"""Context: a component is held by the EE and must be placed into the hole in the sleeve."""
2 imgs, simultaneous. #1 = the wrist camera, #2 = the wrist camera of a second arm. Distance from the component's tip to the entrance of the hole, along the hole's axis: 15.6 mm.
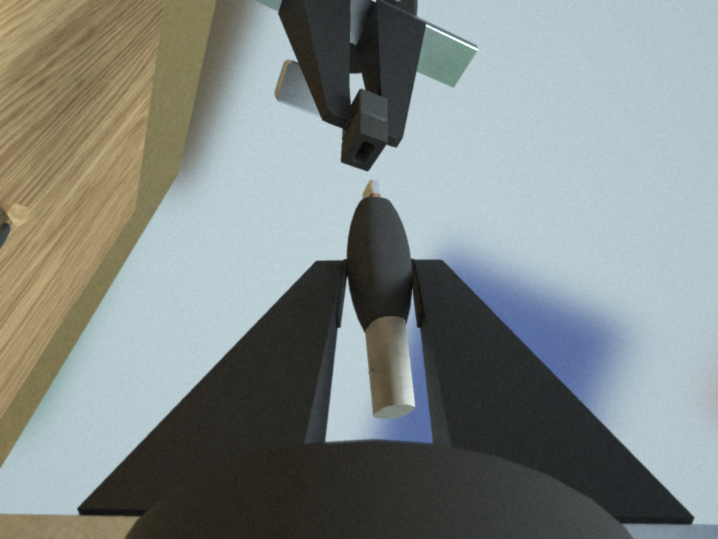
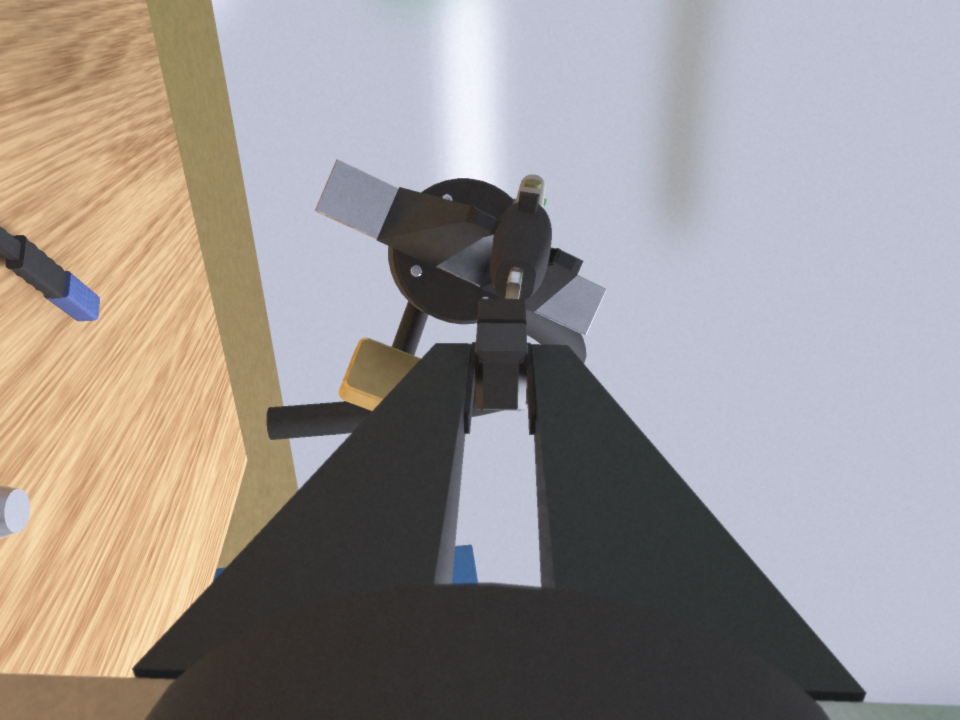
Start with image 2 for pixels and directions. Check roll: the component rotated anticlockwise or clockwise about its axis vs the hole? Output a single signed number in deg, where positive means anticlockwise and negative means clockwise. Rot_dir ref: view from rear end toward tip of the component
6
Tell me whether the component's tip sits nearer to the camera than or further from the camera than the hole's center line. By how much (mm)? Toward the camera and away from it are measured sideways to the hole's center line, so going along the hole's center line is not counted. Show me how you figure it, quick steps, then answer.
Tip at (512, 296), hole at (501, 326)
Gap along the axis ≈ 15.6 mm
Pushed straight in, it lands at (512, 327)
Its miss has a component of 1.3 px further from the camera
Scale that way ≈ 3.44 px/mm
Offset = 1.3 / 3.44 = 0.4 mm
Final answer: 0.4 mm further
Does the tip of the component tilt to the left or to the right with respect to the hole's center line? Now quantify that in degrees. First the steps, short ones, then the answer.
Tip at (512, 296)
50 mm back along its center line: (526, 219)
If it were straight, that would be at (512, 219)
The difference has a component of 14.4 px to the right
At about 3.08 px/mm, that's 14.4 / 3.08 = 4.7 mm
Its rear end leans asin(4.7 / 50) = 5° that way, so its tip points to the left
Final answer: 5 degrees left
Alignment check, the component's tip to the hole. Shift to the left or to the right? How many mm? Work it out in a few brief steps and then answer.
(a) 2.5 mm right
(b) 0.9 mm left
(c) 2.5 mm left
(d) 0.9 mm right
Tip at (512, 296), hole at (501, 326)
Gap along the axis ≈ 15.6 mm
Pushed straight in, it lands at (512, 327)
Its miss has a component of 10.3 px to the right
Scale that way ≈ 4.09 px/mm
Offset = 10.3 / 4.09 = 2.5 mm
Final answer: c
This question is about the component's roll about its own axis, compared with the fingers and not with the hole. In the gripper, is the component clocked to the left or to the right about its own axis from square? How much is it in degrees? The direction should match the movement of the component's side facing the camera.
21 degrees left
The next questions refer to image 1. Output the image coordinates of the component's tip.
(370, 188)
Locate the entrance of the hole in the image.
(363, 152)
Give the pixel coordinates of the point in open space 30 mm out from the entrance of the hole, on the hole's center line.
(362, 221)
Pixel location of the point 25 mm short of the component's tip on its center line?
(377, 251)
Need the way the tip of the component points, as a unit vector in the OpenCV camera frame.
[-0.07, -0.86, 0.51]
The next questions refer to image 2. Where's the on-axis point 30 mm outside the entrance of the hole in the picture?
(503, 269)
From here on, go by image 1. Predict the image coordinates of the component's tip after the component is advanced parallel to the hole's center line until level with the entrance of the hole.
(370, 154)
